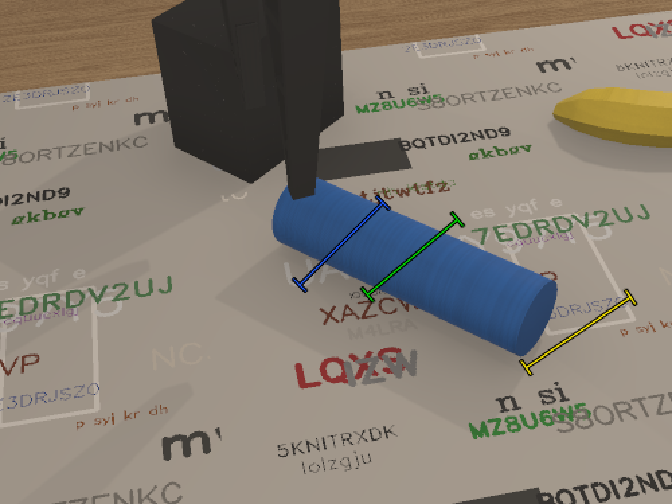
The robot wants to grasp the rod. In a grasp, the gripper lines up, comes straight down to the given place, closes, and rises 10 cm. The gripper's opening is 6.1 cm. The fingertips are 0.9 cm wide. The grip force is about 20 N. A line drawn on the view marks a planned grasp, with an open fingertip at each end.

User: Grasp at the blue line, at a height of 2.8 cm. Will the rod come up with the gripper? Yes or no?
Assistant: No
